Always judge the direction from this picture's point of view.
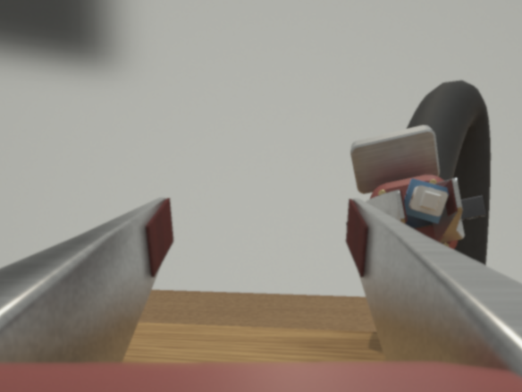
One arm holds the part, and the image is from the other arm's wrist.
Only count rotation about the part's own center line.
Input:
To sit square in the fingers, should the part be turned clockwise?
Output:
no
